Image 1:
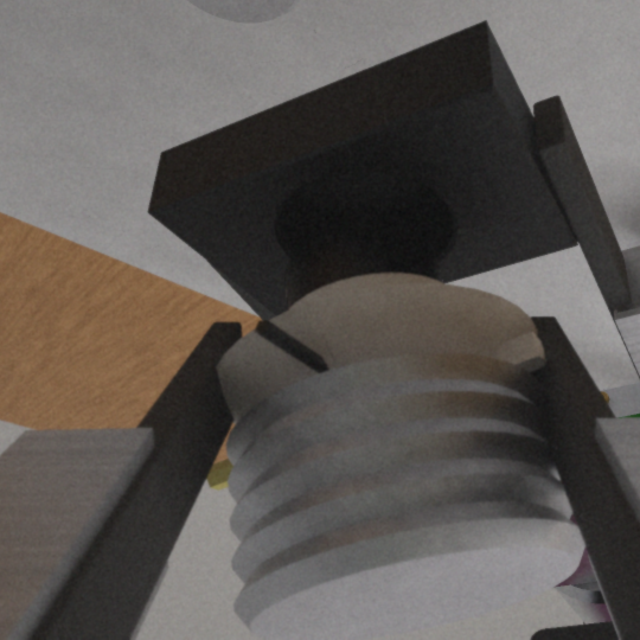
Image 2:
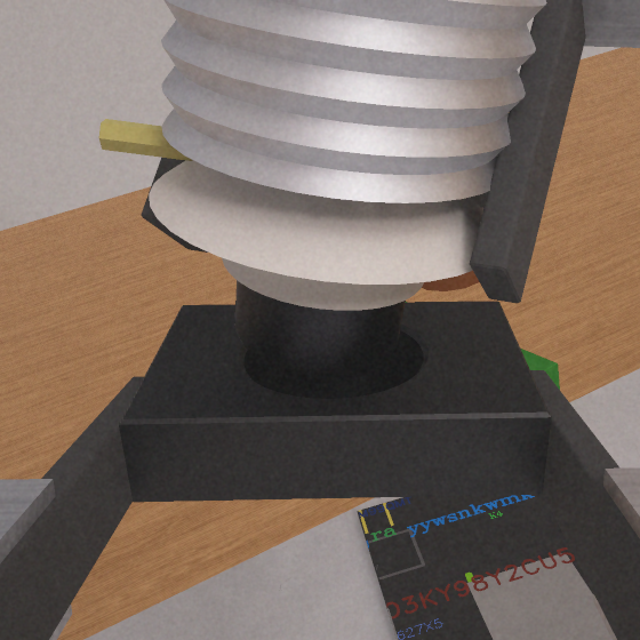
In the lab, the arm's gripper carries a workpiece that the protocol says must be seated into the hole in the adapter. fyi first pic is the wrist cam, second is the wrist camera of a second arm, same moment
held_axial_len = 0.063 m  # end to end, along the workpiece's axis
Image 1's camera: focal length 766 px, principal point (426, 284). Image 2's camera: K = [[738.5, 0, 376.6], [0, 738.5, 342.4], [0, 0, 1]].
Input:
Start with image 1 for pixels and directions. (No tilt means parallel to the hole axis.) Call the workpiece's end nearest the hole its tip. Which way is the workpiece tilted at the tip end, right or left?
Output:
Left
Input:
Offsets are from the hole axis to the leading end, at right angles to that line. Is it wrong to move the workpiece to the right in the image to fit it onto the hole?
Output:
No
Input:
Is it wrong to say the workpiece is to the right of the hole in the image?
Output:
Yes
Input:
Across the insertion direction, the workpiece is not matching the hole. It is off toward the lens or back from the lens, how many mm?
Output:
Back from the lens, 4.0 mm.
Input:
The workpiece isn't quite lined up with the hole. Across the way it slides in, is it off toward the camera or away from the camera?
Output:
away
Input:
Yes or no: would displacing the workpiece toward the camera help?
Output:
Yes
